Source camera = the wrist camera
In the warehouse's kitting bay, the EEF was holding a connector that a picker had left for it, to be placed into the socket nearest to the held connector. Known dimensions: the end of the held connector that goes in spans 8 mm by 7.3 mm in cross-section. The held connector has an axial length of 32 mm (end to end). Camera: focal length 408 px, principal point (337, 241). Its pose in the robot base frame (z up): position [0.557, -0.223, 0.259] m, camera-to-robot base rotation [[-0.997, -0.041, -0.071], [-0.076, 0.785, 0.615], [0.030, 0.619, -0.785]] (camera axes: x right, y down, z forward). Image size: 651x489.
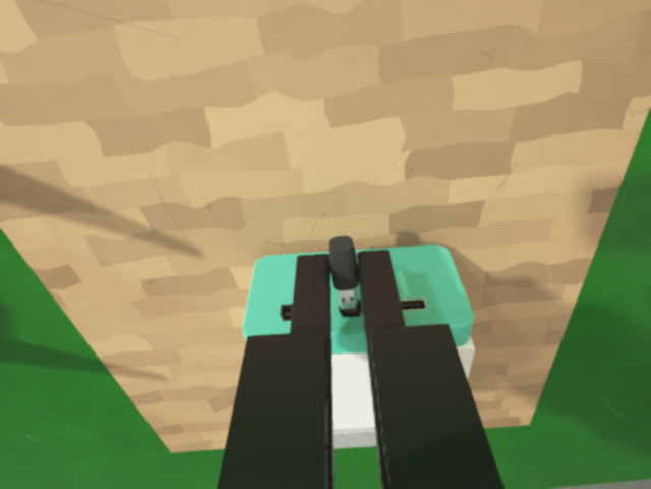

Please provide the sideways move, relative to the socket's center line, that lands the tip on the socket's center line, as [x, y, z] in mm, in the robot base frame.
[-1.0, -0.1, -0.1]
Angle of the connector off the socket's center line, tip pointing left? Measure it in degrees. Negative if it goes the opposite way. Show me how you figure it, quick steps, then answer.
Tip at (348, 302)
30 mm back along its center line: (341, 248)
If it were straight, that would be at (345, 246)
The difference has a component of 3.9 px left
At about 2.66 px/mm, that's 3.9 / 2.66 = 1.5 mm
Its rear end leans asin(1.5 / 30) = 3° that way, so its tip points right
Answer: -3
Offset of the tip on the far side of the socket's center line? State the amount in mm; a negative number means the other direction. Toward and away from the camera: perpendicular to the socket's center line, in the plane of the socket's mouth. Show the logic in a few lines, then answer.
Tip at (348, 302), socket at (351, 308)
Gap along the axis ≈ 4.0 mm
Pushed straight in, it lands at (348, 308)
Its miss has a component of 0.1 px towards the camera
Scale that way ≈ 1.75 px/mm
Offset = 0.1 / 1.75 = 0.1 mm
Answer: -0.1
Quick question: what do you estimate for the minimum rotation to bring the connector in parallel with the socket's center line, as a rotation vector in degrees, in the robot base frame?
[1, 0, -3]
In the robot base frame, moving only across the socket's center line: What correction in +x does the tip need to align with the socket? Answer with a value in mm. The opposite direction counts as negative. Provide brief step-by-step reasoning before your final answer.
Move right ≈ 1.0 mm, along [-0.99, -0.13, 0.01]
Move away from the camera ≈ 0.1 mm, along [-0.01, 0.00, -1.00]
x: 1.0 × -0.99 + 0.1 × -0.01 = -1.0 mm
Answer: -1.0
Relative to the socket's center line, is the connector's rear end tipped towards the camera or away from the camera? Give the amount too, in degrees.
1° towards
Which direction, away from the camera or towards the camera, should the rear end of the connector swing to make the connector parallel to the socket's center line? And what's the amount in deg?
1° away
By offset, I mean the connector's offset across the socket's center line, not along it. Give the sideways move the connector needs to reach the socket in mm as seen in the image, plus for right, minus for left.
+1.0 mm
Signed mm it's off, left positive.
1.0 mm
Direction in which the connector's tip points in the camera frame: [0.11, 0.77, 0.63]
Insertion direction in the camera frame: [0.06, 0.78, 0.62]
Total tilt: 3°
